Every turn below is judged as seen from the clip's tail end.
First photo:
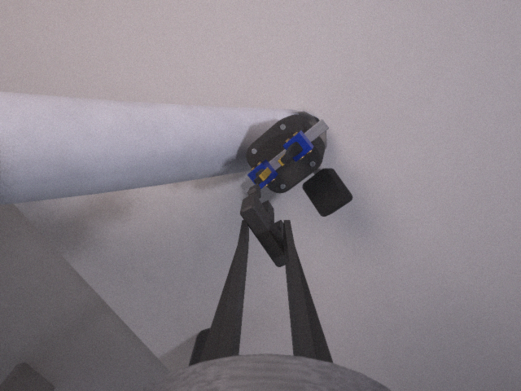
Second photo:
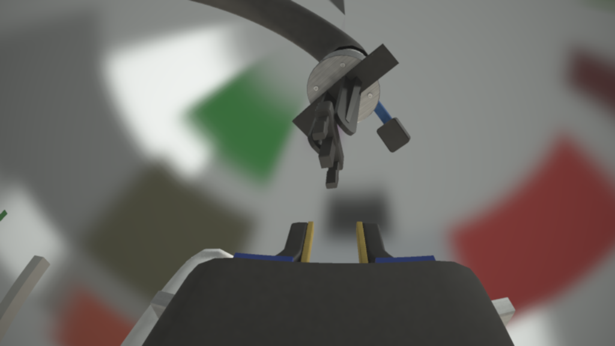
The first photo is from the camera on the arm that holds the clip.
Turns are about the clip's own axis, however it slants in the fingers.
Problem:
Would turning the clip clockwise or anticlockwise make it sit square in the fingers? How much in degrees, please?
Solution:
30 degrees clockwise
